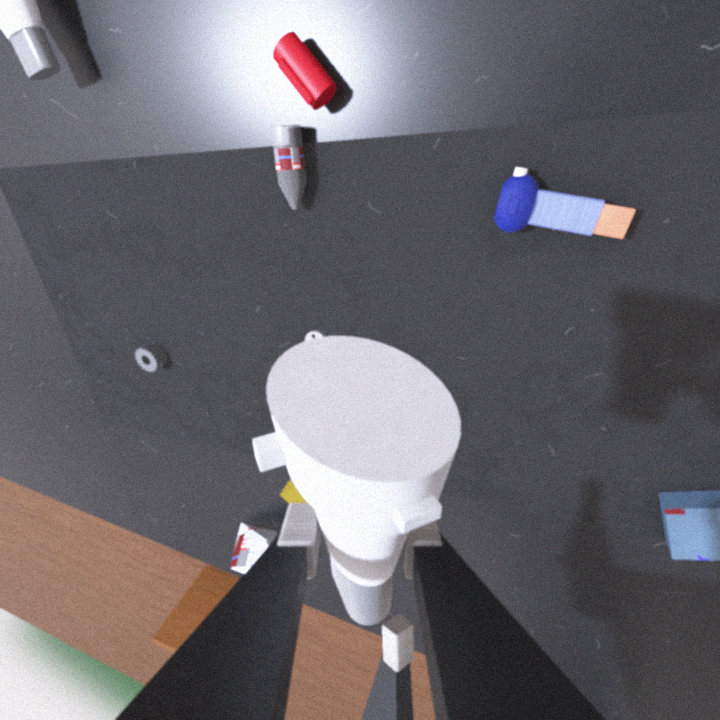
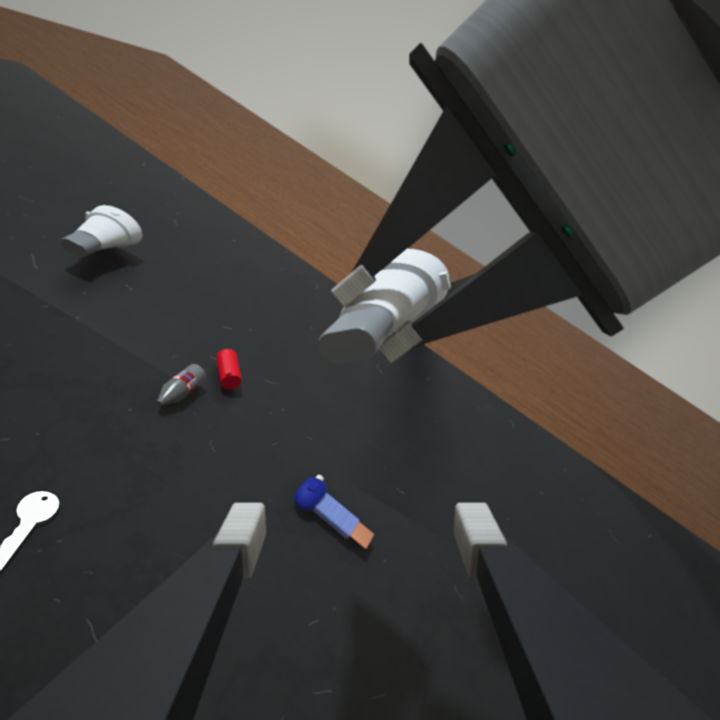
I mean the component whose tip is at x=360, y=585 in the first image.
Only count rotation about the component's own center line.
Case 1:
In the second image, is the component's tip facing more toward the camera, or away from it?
Toward
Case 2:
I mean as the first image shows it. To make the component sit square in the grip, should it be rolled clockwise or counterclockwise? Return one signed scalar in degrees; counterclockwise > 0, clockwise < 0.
-24
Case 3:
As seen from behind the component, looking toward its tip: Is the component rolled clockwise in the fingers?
No
